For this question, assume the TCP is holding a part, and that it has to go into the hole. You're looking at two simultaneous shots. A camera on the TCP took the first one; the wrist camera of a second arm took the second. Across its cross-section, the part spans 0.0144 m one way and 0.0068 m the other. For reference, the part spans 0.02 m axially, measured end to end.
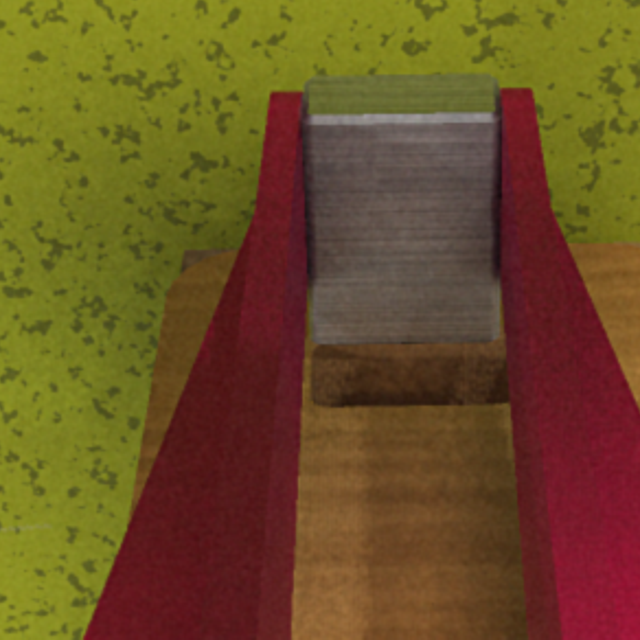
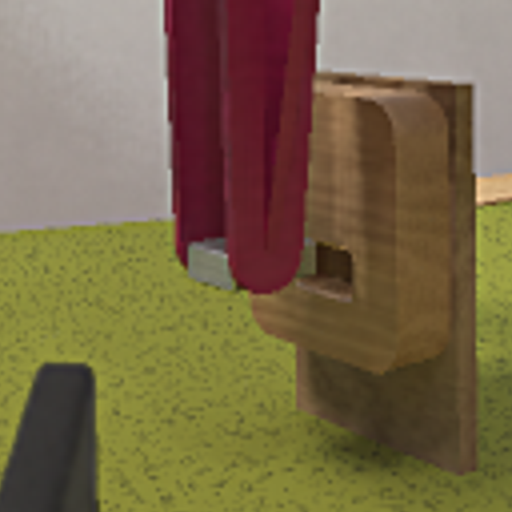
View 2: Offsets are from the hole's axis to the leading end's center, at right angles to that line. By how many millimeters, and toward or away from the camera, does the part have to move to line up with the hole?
2.1 mm away from the camera.
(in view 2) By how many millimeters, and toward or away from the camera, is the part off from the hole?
2.1 mm toward the camera.
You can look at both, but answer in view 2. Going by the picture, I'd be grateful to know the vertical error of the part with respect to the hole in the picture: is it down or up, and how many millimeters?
Up, 4.4 mm
